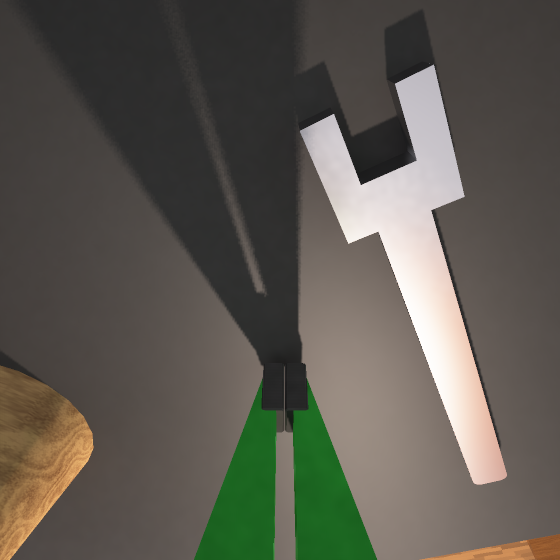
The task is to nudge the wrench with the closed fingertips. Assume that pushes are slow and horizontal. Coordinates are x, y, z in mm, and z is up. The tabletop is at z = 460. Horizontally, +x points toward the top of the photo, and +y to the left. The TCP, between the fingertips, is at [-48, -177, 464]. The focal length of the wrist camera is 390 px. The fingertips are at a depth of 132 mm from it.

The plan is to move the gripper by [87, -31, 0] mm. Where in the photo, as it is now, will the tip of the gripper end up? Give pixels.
[432, 90]

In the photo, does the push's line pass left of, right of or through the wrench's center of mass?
Left of it

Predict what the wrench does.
It slides, and turns clockwise by about 20° (seen from above).
